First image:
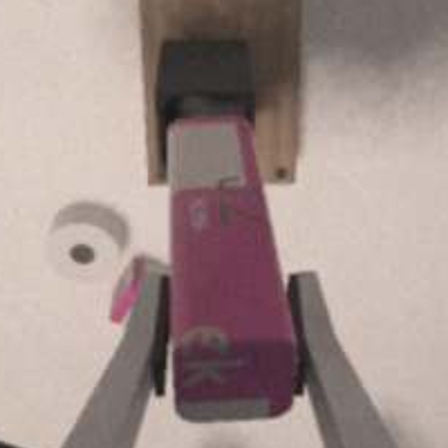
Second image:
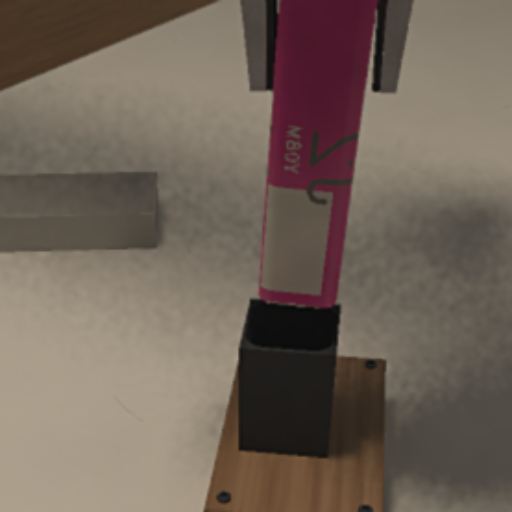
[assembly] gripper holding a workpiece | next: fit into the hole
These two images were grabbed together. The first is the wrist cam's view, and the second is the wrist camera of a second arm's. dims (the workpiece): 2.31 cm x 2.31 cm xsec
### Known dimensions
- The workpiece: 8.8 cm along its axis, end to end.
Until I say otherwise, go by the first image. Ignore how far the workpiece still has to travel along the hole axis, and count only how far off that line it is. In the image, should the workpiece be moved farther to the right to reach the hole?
No
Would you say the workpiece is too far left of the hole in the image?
No
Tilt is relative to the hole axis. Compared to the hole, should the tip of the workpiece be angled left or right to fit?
Right.
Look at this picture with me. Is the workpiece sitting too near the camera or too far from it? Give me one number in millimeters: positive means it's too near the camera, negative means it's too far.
+2 mm
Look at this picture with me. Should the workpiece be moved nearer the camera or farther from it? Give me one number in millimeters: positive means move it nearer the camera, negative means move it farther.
-2 mm
